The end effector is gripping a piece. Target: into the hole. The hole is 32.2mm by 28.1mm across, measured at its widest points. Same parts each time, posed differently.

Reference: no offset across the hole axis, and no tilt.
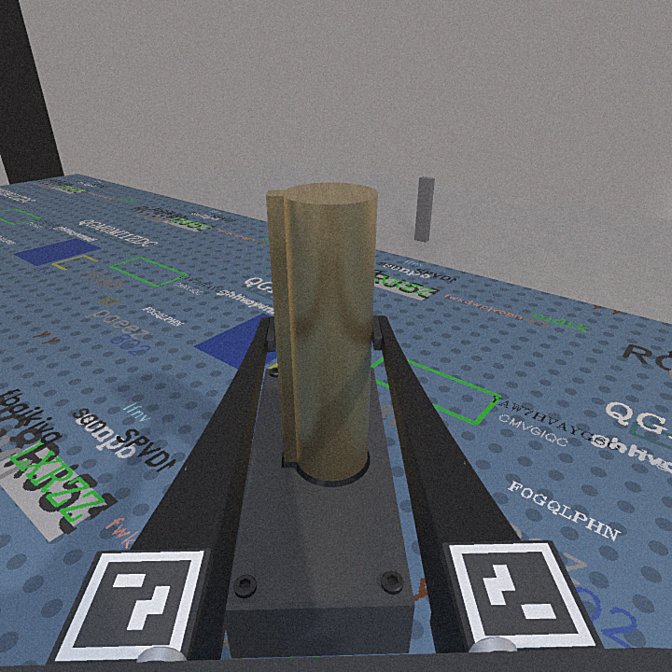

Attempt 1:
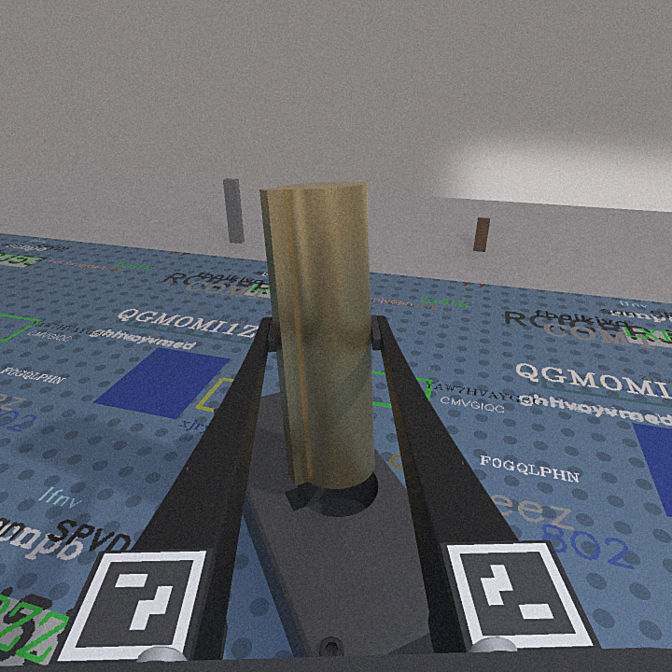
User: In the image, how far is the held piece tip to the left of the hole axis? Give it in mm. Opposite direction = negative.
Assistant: 0
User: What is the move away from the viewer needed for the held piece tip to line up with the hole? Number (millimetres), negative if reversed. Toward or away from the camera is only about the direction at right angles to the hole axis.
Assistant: -3
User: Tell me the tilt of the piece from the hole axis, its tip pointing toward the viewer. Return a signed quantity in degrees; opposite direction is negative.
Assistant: 8
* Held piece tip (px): [337, 465]
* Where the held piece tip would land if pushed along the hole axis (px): [337, 477]

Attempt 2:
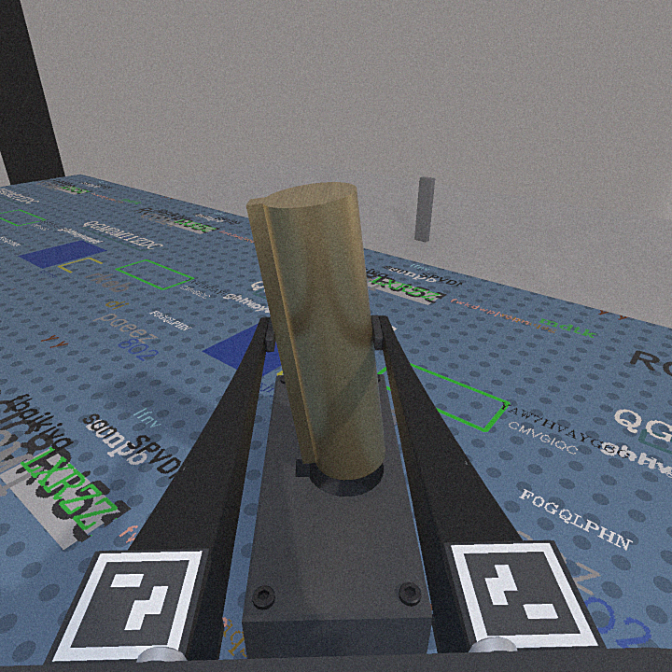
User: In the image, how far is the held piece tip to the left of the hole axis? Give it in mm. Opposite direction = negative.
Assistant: -2
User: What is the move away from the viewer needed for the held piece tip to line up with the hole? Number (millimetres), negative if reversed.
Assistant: -1
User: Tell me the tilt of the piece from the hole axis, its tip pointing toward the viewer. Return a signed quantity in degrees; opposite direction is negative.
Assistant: 0
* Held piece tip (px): [350, 453]
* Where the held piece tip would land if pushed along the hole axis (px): [349, 464]

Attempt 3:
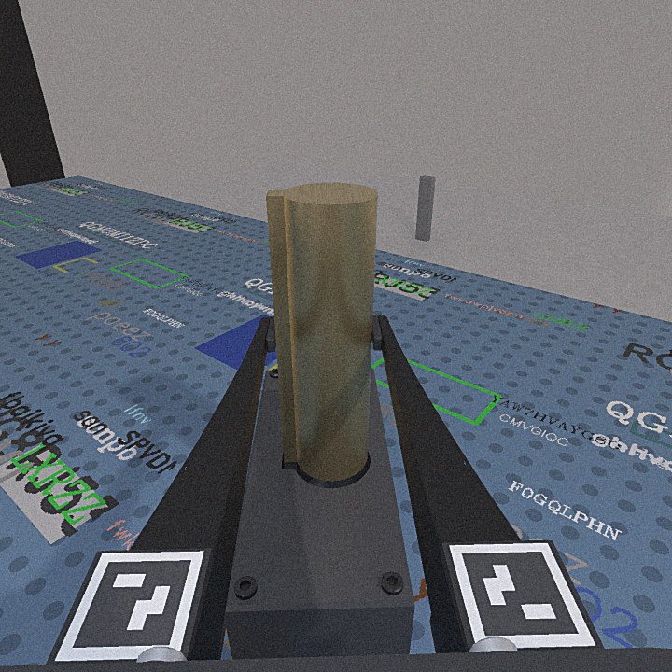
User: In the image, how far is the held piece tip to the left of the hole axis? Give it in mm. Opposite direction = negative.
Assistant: 0
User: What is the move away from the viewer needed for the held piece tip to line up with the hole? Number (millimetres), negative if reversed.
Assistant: 0
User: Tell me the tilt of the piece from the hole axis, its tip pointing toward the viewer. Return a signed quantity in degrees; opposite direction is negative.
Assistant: 0
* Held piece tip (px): [331, 454]
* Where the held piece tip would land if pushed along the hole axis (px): [331, 459]

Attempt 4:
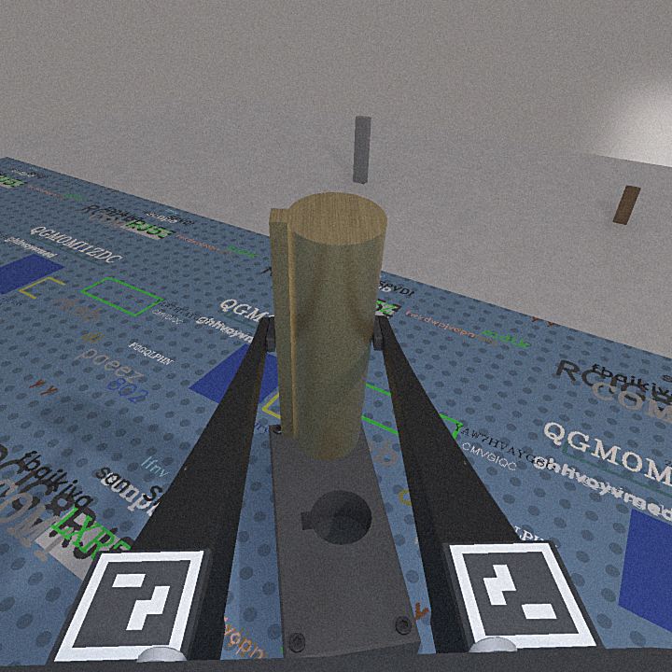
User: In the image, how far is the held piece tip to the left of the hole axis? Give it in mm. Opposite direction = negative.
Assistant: 7
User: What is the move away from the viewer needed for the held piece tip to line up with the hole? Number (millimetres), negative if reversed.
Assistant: 1
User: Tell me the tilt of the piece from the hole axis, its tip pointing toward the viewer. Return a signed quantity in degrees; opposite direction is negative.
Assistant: -8
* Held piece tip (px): [326, 431]
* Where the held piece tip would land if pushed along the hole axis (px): [325, 517]

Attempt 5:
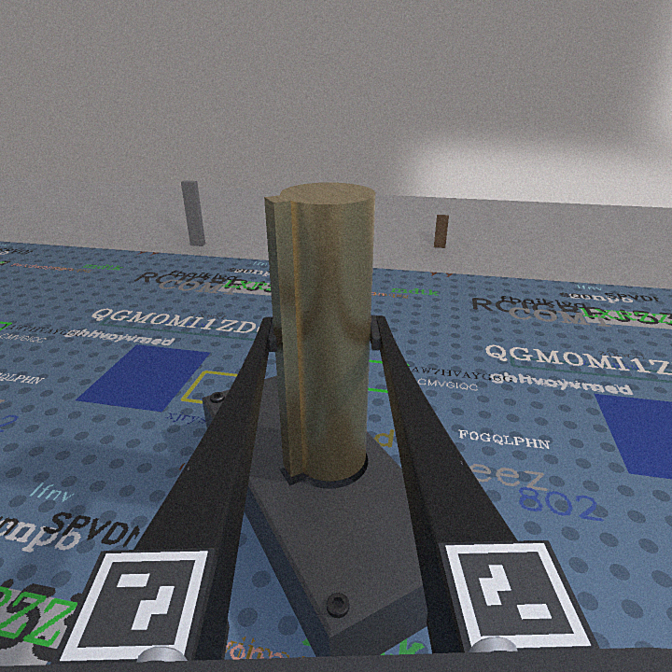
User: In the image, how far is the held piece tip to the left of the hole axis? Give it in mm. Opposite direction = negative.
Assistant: 0
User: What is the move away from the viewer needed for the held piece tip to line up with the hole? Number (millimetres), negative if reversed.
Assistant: 0
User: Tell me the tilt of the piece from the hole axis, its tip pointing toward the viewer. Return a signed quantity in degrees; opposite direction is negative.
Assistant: 0
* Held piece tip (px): [330, 454]
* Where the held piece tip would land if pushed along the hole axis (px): [330, 460]

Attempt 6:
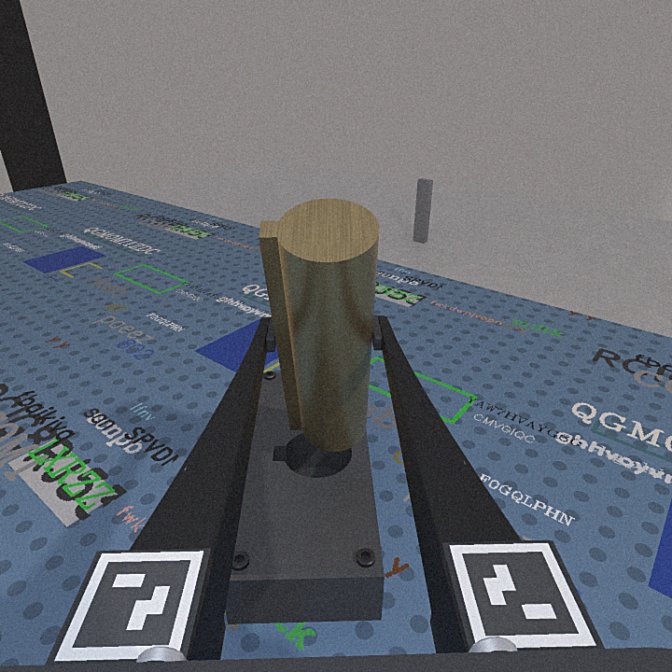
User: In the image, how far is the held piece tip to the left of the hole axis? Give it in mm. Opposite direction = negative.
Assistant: -7
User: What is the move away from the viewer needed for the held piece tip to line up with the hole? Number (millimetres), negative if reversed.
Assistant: 0
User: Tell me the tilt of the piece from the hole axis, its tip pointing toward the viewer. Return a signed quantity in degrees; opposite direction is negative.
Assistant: -20
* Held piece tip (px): [333, 422]
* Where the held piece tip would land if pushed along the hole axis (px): [334, 452]

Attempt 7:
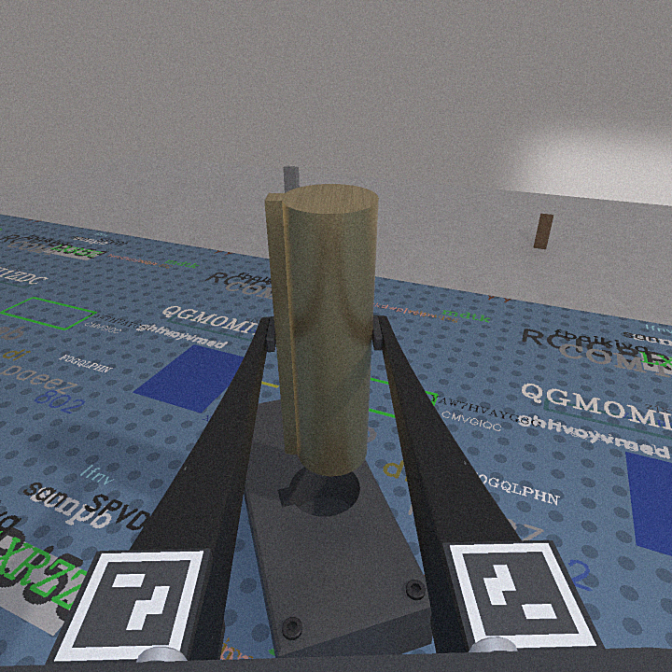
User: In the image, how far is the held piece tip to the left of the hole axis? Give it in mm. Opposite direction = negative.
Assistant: -3
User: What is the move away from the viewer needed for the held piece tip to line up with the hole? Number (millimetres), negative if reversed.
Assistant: 2
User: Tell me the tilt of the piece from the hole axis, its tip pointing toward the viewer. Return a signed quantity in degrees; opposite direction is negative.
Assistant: -2
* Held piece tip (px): [332, 449]
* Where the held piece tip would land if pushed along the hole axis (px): [332, 491]
